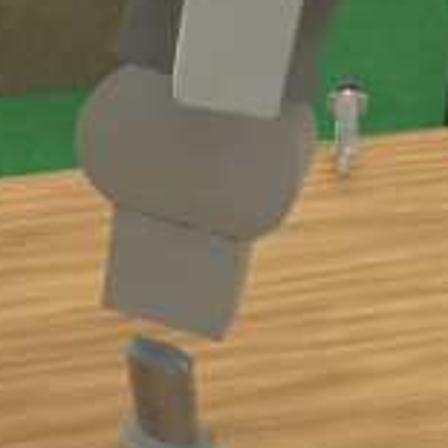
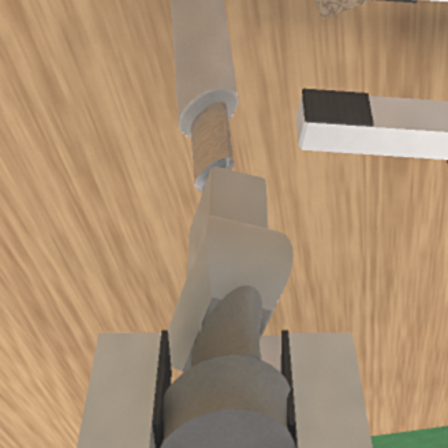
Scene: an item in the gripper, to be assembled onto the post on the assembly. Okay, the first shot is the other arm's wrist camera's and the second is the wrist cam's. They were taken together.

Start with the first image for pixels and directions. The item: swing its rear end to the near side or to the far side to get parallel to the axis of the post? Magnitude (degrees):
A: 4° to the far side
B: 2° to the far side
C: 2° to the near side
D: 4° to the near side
D
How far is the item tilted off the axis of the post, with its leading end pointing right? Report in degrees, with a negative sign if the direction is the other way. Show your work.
Leading end at [172, 306]
30 mm back along its center line: [202, 135]
If it were straight, that would be at [155, 140]
The difference has a component of 48.0 px right
At about 7.0 px/mm, that's 48.0 / 7.0 = 6.9 mm
Its rear end leans asin(6.9 / 30) = 13° that way, so its leading end points left
So: -13
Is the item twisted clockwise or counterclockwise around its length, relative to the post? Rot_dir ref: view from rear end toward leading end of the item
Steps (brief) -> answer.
Across its leading end, its midline runs from [113, 289] to [231, 323]
Matched to the post, that would run from [123, 281] to [223, 332]
So it's rolled about 18° counterclockwise
So: counterclockwise
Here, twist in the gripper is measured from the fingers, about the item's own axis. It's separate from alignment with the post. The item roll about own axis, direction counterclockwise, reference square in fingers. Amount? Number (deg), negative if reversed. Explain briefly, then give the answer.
Across its leading end, its midline runs from [113, 289] to [231, 323]
Square in the fingers, that would run from [109, 298] to [233, 313]
So it's rolled about 18° clockwise
So: -18
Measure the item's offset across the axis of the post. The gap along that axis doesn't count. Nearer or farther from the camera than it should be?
nearer
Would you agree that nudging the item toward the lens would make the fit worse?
Yes
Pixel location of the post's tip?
[157, 347]
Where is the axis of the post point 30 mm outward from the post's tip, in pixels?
[139, 198]
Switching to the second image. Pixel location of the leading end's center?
[226, 204]
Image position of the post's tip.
[214, 179]
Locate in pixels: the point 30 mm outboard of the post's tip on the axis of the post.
[225, 288]
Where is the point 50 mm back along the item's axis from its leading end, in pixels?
[225, 393]
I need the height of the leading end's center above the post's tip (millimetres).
10.4 mm
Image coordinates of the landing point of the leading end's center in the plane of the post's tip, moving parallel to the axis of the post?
[222, 170]
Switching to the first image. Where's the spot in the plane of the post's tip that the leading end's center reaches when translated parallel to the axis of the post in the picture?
[177, 353]
